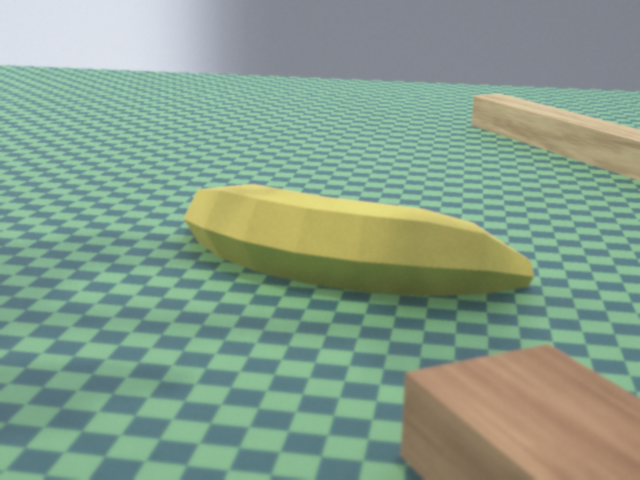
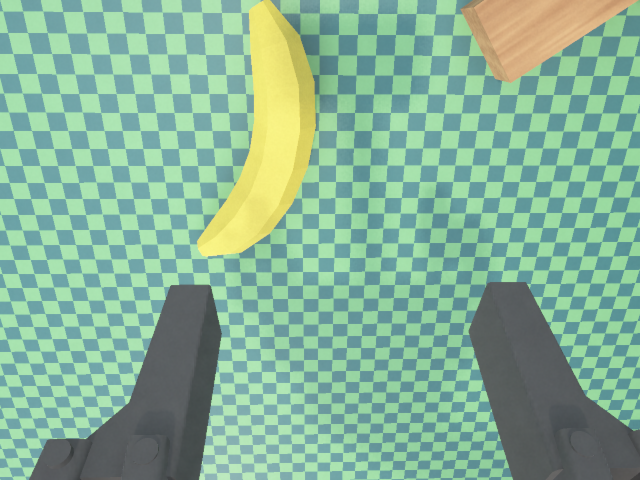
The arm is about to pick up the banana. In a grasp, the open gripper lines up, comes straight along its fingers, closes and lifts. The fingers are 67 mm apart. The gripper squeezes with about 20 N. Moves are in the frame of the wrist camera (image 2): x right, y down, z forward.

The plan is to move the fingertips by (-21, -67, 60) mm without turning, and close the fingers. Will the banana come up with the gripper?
No

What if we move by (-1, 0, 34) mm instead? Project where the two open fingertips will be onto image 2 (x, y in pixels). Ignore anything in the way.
(236, 295) and (439, 293)

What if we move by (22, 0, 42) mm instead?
(307, 292) and (500, 291)
